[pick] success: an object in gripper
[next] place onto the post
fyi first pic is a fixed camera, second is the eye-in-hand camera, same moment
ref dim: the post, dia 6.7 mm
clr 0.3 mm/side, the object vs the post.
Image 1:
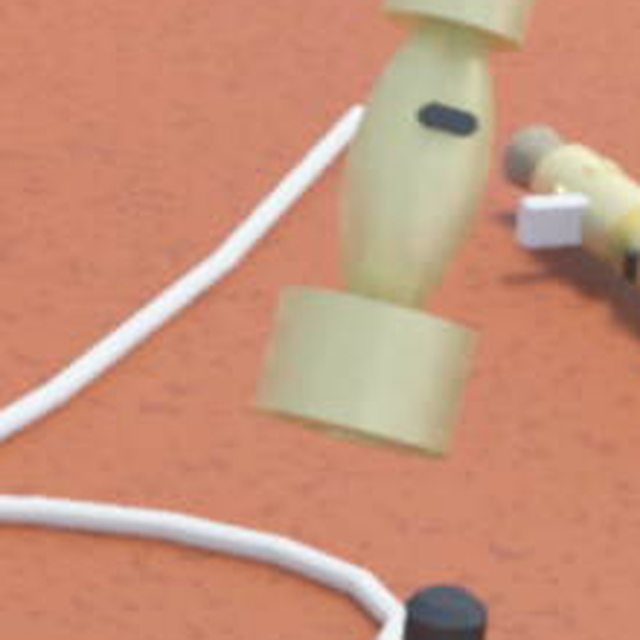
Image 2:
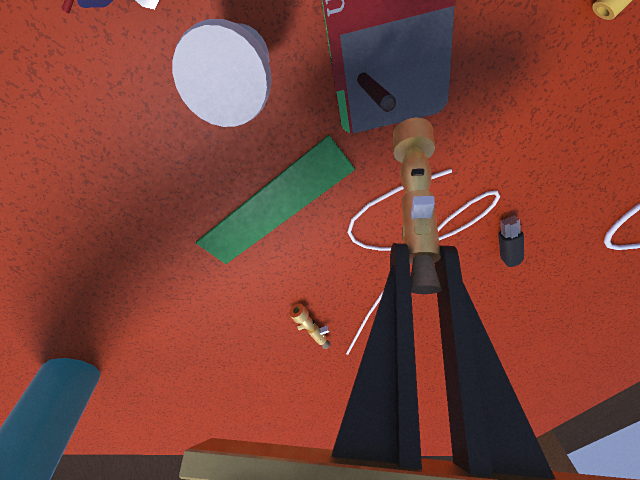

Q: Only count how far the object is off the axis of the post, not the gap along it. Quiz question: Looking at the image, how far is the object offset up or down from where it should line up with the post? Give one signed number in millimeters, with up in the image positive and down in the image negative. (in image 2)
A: -9.0 mm

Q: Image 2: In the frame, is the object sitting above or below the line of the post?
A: Below

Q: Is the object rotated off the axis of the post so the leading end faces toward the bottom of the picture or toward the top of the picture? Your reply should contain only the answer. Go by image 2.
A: Up

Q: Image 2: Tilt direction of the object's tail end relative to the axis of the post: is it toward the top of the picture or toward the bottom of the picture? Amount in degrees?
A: 26° down

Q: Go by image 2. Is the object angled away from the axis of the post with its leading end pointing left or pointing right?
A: Right

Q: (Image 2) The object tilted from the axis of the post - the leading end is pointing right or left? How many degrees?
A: 9° right

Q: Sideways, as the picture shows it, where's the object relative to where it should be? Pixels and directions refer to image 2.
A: Too far right

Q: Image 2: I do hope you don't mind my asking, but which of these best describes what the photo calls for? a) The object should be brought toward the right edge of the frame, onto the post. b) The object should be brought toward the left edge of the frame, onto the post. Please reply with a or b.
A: b
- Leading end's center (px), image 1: [348, 436]
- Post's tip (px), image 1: [448, 596]
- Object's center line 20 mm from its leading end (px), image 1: [410, 191]
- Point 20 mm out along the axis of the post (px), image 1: [476, 360]
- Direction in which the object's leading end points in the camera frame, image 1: [-0.25, 0.97, 0.01]
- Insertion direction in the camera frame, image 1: [-0.07, 0.89, 0.45]
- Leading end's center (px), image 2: [412, 132]
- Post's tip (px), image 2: [389, 104]
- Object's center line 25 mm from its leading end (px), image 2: [416, 181]
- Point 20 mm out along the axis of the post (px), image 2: [403, 118]
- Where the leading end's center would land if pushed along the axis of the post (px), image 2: [405, 125]
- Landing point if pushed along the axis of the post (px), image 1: [338, 536]

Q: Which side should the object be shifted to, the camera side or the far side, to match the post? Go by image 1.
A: The camera side, 8.7 mm.

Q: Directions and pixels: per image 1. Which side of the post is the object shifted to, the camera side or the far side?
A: The far side, 8.7 mm.
